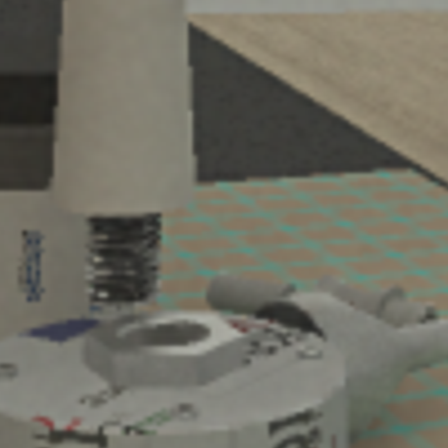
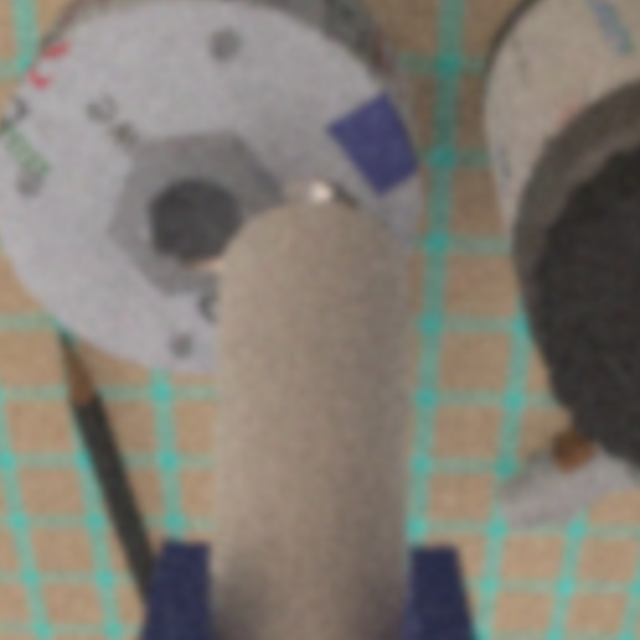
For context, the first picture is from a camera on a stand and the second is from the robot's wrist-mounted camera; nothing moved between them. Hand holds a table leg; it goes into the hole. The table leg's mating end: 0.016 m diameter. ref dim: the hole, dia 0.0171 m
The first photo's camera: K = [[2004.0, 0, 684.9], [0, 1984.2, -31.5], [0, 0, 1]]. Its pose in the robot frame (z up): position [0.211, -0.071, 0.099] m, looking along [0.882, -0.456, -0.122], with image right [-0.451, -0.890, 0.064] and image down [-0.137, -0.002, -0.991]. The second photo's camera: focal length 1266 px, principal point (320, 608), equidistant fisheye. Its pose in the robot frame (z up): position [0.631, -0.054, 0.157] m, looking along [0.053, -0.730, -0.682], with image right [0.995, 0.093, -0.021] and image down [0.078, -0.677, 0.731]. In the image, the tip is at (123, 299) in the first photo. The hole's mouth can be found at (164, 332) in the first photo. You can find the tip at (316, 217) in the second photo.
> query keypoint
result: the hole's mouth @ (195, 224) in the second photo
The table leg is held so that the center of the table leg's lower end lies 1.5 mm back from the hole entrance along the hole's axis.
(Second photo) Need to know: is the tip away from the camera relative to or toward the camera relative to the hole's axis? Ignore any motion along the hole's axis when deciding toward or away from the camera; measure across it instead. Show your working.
The second photo: tip at (316, 217), hole at (195, 224)
The first photo: tip at (123, 299), hole at (164, 332)
Let g be the gap along the axis, d the offset away from the second photo's camera, and s the offset to the right in the second photo
s ≈ 20.3 mm
In the second photo it looks -5.3 mm out along the axis: 0.51 g + 0.86 d - 0.08 s = -5.3
In the first photo it looks 7.2 mm out along the axis: 0.95 g + 0.06 d + 0.3 s = 7.2
Solving: g = 1.5 mm, d = -5.2 mm
Answer: Toward
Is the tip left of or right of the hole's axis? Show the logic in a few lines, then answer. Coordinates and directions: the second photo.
Tip at (316, 217), hole at (195, 224)
Gap along the axis ≈ 1.5 mm
Pushed straight in, it lands at (316, 212)
Its miss has a component of 118.5 px right
Scale that way ≈ 5.82 px/mm
Offset = 118.5 / 5.82 = 20.4 mm
Answer: Right
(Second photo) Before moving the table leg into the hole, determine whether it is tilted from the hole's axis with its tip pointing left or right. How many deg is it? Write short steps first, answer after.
Tip at (316, 217)
50 mm back along its center line: (312, 389)
If it were straight, that would be at (307, 395)
The difference has a component of 4.0 px right
At about 7.21 px/mm, that's 4.0 / 7.21 = 0.6 mm
Its back end leans asin(0.6 / 50) = 1° that way, so its tip points left
Answer: Left, 1°
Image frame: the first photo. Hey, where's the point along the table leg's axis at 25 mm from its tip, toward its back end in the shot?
(124, 187)
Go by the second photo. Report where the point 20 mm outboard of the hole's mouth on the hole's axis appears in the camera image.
(183, 287)
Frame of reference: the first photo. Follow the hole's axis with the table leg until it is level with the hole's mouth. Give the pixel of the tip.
(123, 306)
